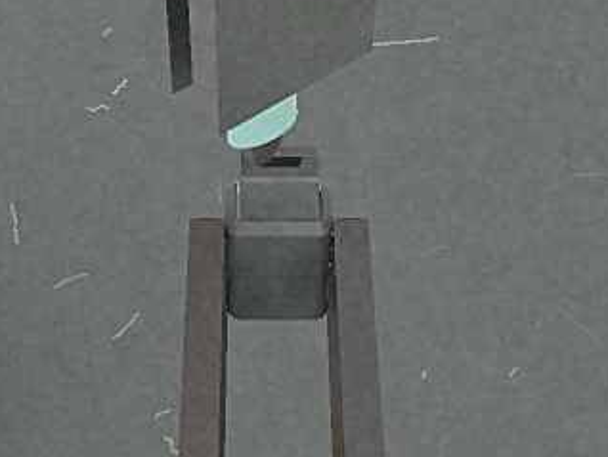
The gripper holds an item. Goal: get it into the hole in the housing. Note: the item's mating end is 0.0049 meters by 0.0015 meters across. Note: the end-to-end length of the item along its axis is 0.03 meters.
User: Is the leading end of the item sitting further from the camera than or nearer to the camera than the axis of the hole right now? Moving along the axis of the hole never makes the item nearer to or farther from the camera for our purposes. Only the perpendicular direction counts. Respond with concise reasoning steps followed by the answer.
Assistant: Tip at (262, 162), hole at (279, 161)
Gap along the axis ≈ 1.1 mm
Pushed straight in, it lands at (262, 169)
Its miss has a component of 8.6 px nearer to the camera
Scale that way ≈ 6.66 px/mm
Offset = 8.6 / 6.66 = 1.3 mm
Answer: Nearer
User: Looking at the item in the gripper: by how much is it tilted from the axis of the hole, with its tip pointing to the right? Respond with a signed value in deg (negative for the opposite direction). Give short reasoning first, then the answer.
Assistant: Tip at (262, 162)
10 mm back along its center line: (263, 94)
If it were straight, that would be at (263, 94)
The difference has a component of 0.0 px to the right
At about 9.8 px/mm, that's 0.0 / 9.8 = 0.0 mm
Its tail end leans asin(0.0 / 10) = 0° that way
Answer: 0
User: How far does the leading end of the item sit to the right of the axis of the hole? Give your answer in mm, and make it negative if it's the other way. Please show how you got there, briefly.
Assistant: Tip at (262, 162), hole at (279, 161)
Gap along the axis ≈ 1.1 mm
Pushed straight in, it lands at (262, 169)
Its miss has a component of 16.1 px to the left
Scale that way ≈ 9.22 px/mm
Offset = 16.1 / 9.22 = 1.7 mm
Answer: -1.7
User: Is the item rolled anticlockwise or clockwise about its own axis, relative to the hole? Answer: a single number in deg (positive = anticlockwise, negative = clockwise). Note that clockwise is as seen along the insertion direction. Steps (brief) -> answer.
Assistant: Across its tip, its midline runs from (255, 166) to (269, 158)
Matched to the hole, that would run from (253, 162) to (272, 162)
So it's rolled about 39° anticlockwise
Answer: 39
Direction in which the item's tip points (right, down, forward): [0.00, 0.71, 0.70]
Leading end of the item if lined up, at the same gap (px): (279, 154)
